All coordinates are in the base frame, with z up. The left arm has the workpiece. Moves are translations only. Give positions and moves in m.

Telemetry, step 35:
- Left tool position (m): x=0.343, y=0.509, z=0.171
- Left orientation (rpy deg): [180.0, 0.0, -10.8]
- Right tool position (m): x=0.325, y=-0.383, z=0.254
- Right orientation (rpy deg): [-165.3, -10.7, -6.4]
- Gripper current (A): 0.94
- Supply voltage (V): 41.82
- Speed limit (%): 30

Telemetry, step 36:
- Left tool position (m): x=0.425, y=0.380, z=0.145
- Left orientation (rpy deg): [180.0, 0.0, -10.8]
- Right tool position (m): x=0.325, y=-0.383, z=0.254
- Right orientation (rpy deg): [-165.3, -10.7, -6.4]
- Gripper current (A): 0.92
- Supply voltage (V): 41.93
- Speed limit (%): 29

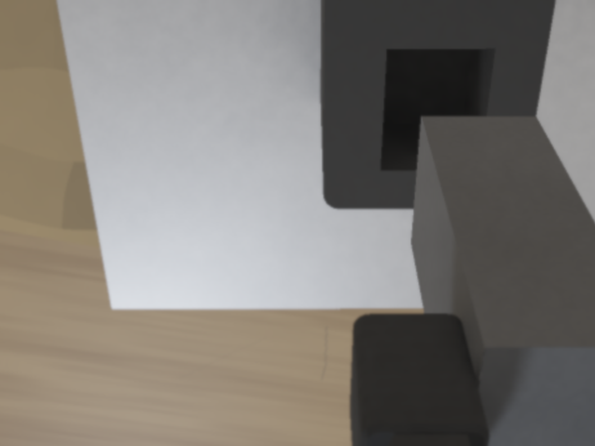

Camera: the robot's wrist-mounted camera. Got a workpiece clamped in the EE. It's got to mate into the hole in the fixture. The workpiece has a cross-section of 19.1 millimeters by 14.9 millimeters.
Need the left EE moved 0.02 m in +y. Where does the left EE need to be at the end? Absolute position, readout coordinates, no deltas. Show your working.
Now at x=0.425, y=0.380, z=0.145
Move by x=0.000, y=0.020, z=0.000
x: 0.425 + 0.000 = 0.425
y: 0.380 + 0.020 = 0.400
z: 0.145 + 0.000 = 0.145
So: x=0.425, y=0.400, z=0.145
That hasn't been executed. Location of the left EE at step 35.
x=0.343, y=0.509, z=0.171
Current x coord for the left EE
0.425 m
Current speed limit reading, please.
29%
